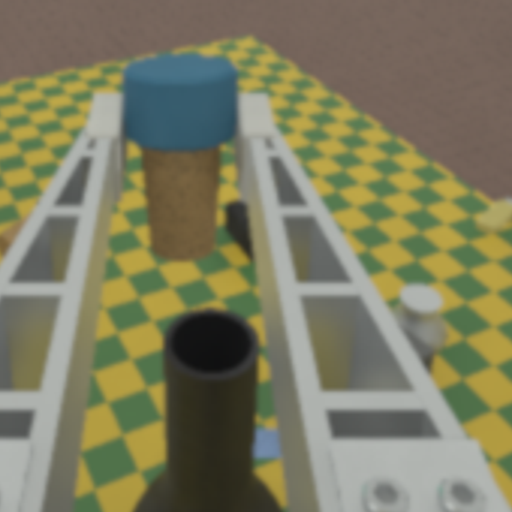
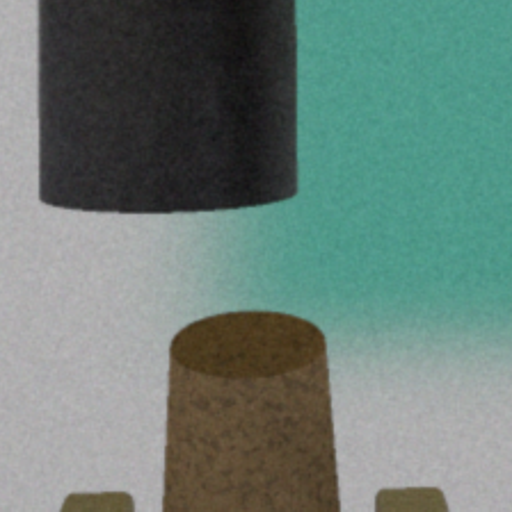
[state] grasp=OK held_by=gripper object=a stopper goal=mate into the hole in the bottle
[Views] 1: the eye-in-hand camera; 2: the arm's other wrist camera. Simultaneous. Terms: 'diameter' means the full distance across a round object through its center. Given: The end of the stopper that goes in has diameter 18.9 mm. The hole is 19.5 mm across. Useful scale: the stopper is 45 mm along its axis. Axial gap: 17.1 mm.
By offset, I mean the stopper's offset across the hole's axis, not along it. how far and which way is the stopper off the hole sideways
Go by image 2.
7.3 mm right
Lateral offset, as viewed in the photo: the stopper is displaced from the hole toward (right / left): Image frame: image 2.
Right
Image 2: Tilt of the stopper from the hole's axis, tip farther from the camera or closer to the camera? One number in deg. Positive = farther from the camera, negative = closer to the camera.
-11.0
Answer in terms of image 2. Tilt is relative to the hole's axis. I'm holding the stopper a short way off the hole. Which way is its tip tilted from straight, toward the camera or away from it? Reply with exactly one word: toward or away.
toward
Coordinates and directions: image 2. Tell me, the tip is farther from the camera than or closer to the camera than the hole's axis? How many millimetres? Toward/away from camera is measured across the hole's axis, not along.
farther, 13.9 mm
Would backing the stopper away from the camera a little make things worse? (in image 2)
Yes
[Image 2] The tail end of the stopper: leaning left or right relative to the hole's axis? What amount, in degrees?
right, 1.0°
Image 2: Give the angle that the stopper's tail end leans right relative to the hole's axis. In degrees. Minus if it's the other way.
+1.0
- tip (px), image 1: (182, 246)
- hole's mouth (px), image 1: (211, 341)
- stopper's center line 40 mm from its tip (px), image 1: (180, 88)
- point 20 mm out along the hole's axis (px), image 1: (212, 275)
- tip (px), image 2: (248, 342)
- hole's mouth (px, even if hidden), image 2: (169, 193)
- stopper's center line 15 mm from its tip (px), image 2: (251, 480)
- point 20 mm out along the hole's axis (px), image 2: (170, 416)
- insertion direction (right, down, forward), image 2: [-0.01, -1.00, 0.03]
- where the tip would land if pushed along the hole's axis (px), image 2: (247, 172)
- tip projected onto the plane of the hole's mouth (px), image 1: (183, 300)
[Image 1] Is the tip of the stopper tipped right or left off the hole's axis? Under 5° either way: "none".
none
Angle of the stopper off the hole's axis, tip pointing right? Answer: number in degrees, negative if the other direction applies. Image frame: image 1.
+0.7
